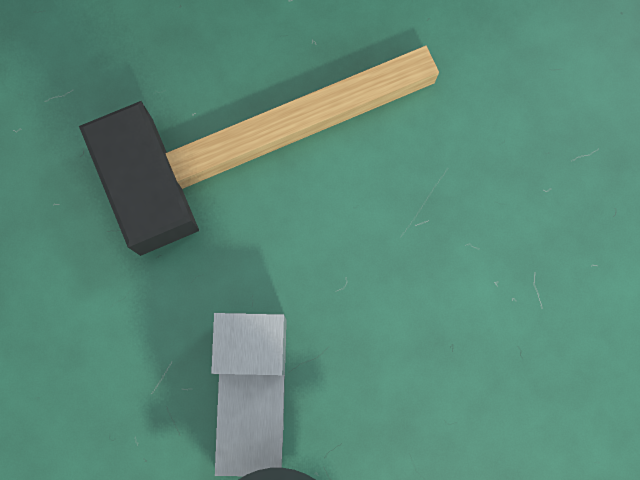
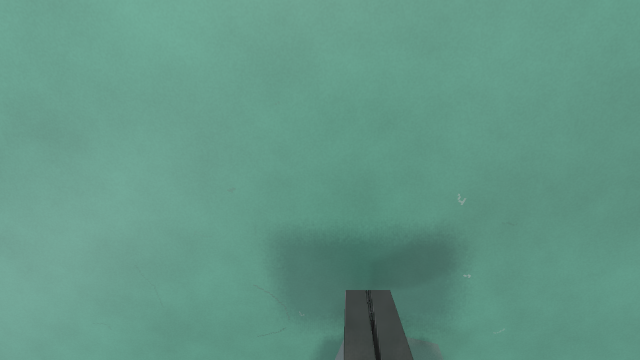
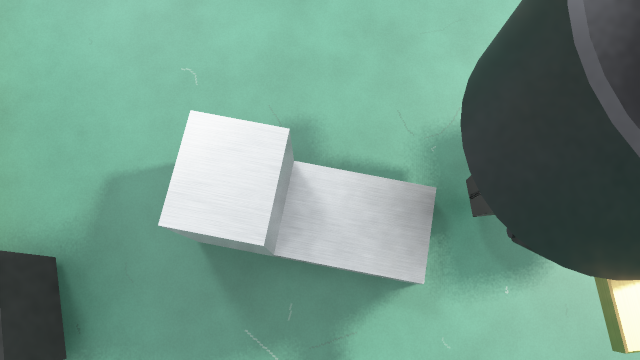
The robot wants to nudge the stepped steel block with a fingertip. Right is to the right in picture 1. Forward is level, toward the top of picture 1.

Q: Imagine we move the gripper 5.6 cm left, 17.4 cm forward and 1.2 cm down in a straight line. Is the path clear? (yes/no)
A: no
